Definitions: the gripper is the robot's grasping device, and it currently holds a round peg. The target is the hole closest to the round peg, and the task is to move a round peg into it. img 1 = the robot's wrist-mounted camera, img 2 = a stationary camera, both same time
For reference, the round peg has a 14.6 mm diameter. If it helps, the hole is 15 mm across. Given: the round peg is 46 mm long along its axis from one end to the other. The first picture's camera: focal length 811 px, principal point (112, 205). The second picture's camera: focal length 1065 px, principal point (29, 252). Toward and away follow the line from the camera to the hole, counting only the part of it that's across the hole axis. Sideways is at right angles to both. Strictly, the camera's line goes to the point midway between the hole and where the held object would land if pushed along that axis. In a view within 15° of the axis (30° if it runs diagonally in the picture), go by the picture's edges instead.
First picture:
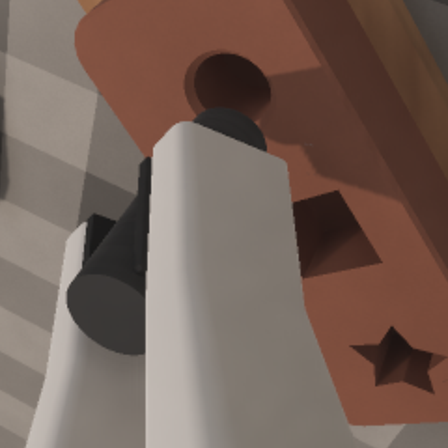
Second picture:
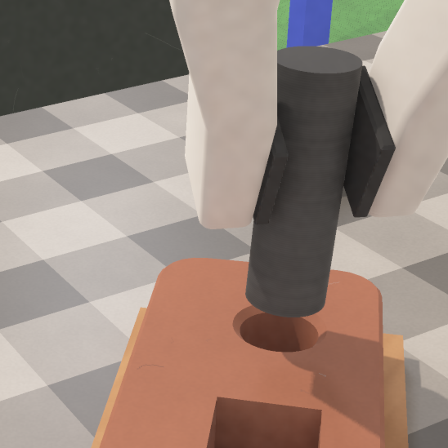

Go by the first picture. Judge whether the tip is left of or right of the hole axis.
Right
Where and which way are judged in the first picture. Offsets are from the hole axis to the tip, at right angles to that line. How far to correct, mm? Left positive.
4.8 mm
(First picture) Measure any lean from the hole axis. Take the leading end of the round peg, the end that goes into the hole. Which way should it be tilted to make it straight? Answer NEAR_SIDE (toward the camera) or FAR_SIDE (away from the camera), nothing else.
NEAR_SIDE
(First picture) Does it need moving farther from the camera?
No.
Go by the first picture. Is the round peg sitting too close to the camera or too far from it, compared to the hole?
Too far
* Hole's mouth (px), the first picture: (229, 94)
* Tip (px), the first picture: (226, 143)
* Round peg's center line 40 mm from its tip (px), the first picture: (130, 288)
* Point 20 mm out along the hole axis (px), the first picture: (185, 154)
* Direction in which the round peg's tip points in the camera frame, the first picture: [0.44, -0.57, 0.70]
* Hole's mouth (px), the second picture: (279, 326)
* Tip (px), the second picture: (284, 296)
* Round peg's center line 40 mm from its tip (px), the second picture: (312, 92)
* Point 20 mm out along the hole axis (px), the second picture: (286, 235)
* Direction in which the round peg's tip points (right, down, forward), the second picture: [0.00, 0.88, 0.47]
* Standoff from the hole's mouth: 9.8 mm
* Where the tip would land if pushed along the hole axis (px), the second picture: (281, 340)
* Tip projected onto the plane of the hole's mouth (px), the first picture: (246, 115)
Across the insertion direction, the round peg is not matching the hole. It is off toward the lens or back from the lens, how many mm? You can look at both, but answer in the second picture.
Toward the lens, 5.1 mm.
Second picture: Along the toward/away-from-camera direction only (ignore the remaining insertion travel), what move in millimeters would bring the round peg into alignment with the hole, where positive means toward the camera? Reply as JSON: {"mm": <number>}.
{"mm": -5.1}
